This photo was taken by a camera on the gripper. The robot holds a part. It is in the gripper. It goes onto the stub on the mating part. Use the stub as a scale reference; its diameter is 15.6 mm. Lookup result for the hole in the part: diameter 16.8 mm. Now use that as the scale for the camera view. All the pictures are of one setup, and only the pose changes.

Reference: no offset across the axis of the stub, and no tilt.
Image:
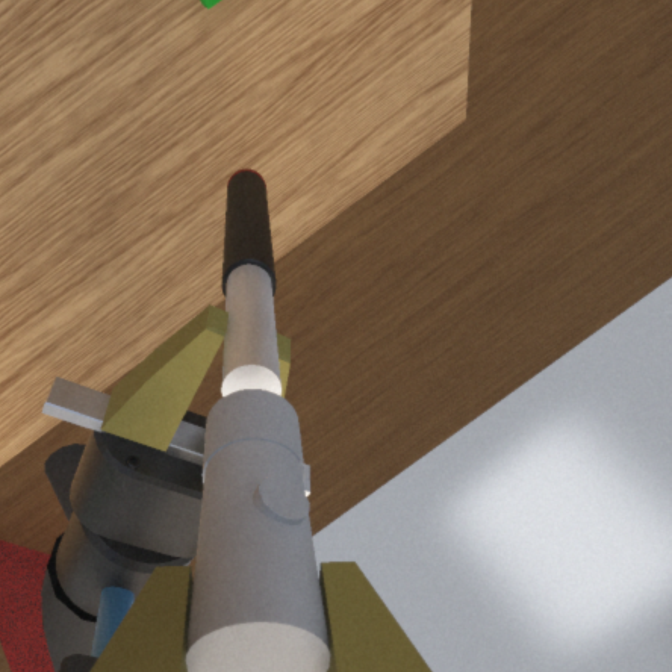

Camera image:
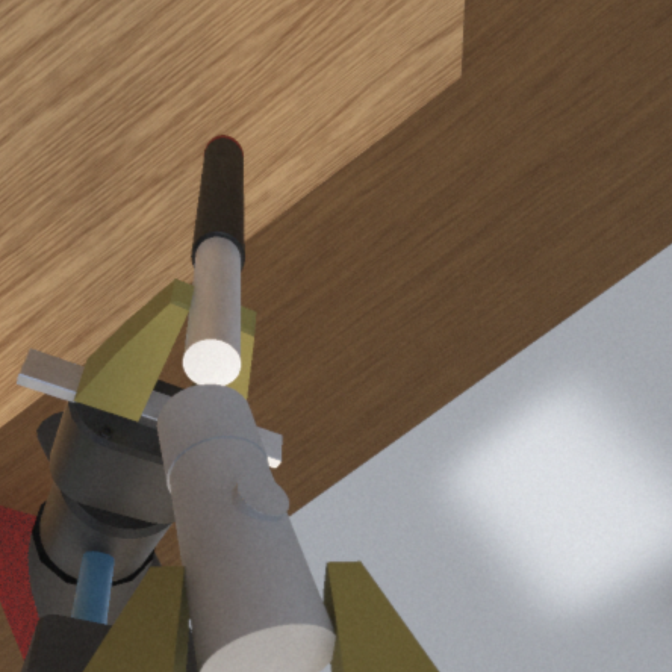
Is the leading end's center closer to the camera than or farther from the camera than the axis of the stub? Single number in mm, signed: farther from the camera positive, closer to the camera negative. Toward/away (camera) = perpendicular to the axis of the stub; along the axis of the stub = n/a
-1.9
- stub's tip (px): (212, 364)
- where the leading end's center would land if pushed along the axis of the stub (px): (208, 358)
